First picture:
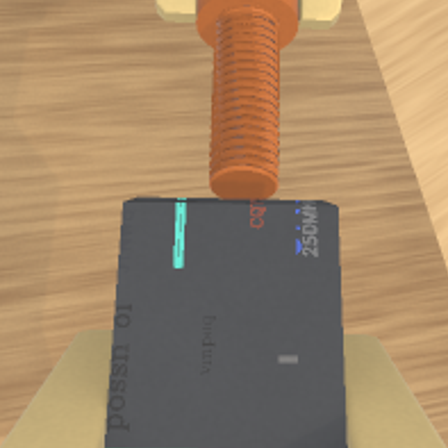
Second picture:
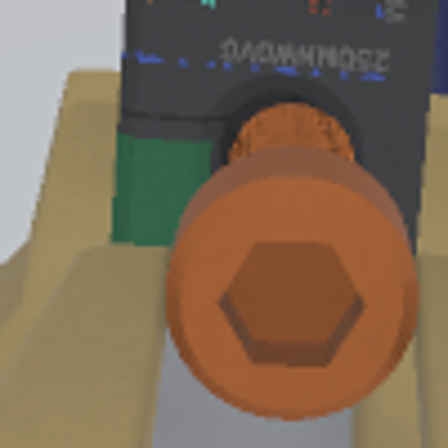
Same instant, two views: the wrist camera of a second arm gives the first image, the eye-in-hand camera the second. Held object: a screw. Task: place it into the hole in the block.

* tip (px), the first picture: (243, 187)
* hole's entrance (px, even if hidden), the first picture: (235, 237)
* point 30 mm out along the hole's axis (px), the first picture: (238, 54)
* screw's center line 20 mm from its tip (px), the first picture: (246, 69)
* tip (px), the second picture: (291, 162)
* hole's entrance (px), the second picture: (279, 156)
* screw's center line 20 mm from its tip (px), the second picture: (291, 229)
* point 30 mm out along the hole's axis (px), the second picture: (272, 257)
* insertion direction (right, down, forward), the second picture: [0.00, -0.18, 0.98]
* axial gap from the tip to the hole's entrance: 9 mm
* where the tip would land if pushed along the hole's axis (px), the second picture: (292, 138)
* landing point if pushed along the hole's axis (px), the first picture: (243, 243)
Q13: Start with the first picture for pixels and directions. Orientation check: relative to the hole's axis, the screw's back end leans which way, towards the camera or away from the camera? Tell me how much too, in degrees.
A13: 0.2° away
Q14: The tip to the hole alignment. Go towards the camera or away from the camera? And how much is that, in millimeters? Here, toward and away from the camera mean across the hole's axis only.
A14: 2 mm towards
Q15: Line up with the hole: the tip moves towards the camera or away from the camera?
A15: towards
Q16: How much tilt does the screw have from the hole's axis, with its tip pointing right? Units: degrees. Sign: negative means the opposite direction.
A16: -0.5
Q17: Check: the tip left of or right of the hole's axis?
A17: right
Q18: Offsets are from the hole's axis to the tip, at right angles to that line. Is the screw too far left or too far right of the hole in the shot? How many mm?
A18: Right, 1 mm
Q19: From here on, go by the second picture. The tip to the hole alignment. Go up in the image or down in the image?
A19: down
